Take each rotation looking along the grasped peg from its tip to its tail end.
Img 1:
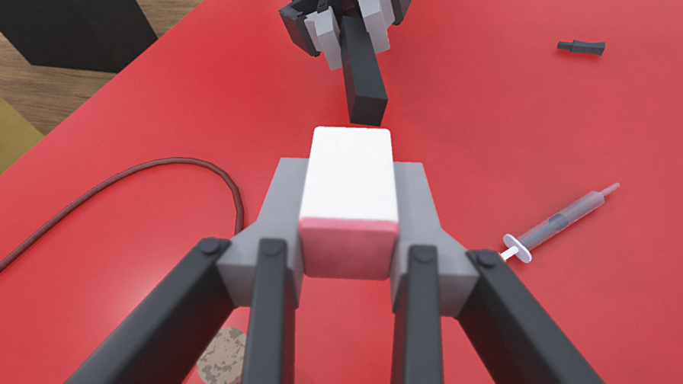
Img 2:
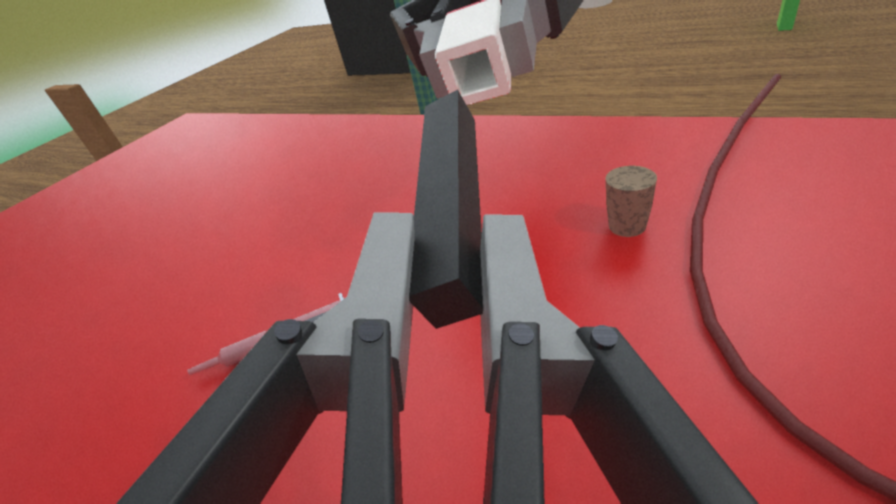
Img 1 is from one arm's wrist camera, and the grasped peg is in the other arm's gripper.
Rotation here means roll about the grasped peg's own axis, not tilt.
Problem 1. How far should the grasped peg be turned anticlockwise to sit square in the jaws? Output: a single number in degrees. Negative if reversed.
30

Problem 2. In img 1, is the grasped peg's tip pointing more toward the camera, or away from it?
Toward
